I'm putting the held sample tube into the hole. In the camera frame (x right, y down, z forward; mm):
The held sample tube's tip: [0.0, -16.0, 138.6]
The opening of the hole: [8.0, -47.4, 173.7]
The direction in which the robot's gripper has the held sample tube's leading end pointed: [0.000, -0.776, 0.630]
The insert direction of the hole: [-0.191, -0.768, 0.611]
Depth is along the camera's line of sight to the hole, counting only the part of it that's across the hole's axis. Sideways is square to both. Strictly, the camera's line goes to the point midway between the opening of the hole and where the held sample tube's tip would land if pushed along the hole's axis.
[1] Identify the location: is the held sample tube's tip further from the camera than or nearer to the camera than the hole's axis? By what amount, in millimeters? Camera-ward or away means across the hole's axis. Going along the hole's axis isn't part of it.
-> Nearer, 12 mm
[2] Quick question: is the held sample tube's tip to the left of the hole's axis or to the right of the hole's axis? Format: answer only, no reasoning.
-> Left
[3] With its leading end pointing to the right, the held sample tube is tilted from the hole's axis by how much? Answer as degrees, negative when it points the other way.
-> 10
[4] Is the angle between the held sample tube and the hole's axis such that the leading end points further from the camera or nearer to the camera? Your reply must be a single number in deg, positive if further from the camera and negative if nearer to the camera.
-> 3
